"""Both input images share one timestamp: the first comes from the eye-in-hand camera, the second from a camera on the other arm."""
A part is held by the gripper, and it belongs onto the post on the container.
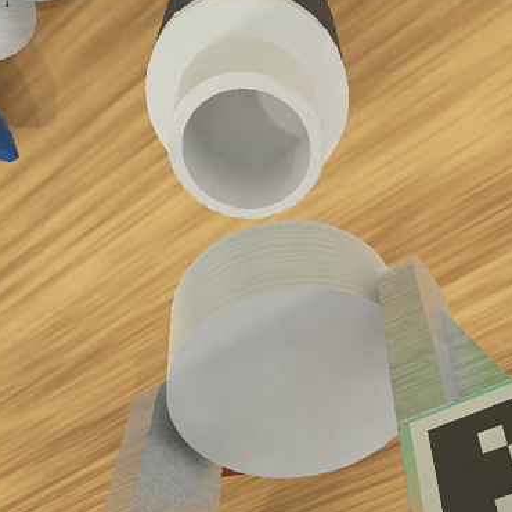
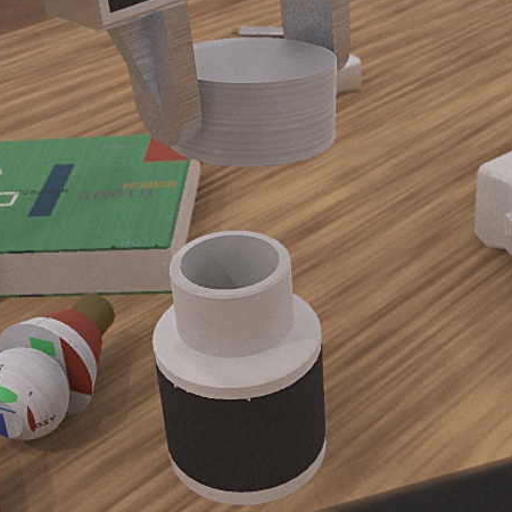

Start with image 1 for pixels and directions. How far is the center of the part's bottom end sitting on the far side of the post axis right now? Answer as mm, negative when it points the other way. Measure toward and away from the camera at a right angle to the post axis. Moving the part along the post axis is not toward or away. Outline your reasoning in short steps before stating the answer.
Image 1: leading end at (286, 319), post at (246, 153)
Image 2: leading end at (250, 136), post at (229, 260)
Let g be the gap along the axis, d the offset away from image 1's camera, and s the offset to the right in image 1
s ≈ 6.0 mm
In image 1 it looks 22.1 mm out along the axis: 0.46 g + 0.89 d - 0.05 s = 22.1
In image 2 it looks 23.2 mm out along the axis: 0.84 g - 0.54 d + 0.02 s = 23.2
Solving: g = 32.8 mm, d = 8.2 mm
=> 8.2

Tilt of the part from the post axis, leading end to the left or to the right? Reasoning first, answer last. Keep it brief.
Leading end at (286, 319)
10 mm back along its center line: (294, 366)
If it were straight, that would be at (288, 371)
The difference has a component of 5.2 px to the right
At about 7.67 px/mm, that's 5.2 / 7.67 = 0.7 mm
Its rear end leans asin(0.7 / 10) = 4° that way, so its leading end points to the left
=> left

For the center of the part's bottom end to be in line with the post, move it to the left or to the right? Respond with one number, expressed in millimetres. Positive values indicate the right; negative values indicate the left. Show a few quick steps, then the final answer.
Leading end at (286, 319), post at (246, 153)
Gap along the axis ≈ 32.8 mm
Pushed straight on, it lands at (282, 197)
Its miss has a component of 34.9 px to the right
Scale that way ≈ 5.81 px/mm
Offset = 34.9 / 5.81 = 6.0 mm
=> -6.0

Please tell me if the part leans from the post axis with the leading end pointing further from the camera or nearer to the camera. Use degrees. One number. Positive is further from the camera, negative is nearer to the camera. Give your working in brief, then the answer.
Leading end at (286, 319)
10 mm back along its center line: (294, 366)
If it were straight, that would be at (288, 371)
The difference has a component of 4.2 px nearer to the camera
At about 5.32 px/mm, that's 4.2 / 5.32 = 0.8 mm
Its rear end leans asin(0.8 / 10) = 5° that way, so its leading end points further from the camera
=> 5
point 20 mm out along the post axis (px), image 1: (244, 219)
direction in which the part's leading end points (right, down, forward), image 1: [-0.13, -0.65, 0.75]
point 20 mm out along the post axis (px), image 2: (221, 179)
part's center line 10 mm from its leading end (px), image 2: (249, 86)
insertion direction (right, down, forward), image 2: [0.09, 0.89, 0.45]
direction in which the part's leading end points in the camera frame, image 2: [0.03, 0.93, 0.38]
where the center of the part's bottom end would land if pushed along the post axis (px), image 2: (261, 279)
